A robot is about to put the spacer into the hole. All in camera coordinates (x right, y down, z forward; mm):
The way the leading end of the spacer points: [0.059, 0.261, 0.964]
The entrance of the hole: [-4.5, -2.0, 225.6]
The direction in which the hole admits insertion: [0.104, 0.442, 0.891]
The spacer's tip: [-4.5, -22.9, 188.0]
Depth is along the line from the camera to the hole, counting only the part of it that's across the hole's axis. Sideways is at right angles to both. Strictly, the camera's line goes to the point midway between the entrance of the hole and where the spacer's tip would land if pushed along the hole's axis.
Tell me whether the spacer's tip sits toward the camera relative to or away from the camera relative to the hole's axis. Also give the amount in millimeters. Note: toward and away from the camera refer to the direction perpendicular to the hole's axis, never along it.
Away, 1.0 mm

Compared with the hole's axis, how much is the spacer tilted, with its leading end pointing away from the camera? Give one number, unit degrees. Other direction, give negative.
11

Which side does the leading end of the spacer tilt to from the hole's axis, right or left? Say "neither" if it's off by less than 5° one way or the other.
neither

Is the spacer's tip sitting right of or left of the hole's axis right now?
Right
